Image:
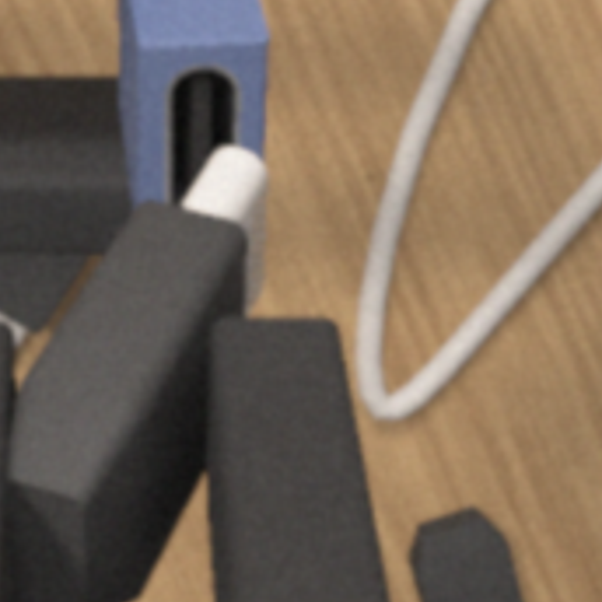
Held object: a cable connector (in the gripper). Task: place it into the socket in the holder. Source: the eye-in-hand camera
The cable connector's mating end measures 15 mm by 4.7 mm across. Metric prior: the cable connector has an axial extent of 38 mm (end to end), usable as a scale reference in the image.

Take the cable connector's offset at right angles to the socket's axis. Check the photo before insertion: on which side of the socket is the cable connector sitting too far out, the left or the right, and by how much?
The right, 2 mm
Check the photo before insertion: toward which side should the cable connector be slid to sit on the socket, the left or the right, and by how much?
The left, 2 mm
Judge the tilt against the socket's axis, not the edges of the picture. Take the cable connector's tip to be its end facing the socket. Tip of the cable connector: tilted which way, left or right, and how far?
26° to the right
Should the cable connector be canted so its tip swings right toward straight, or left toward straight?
Left
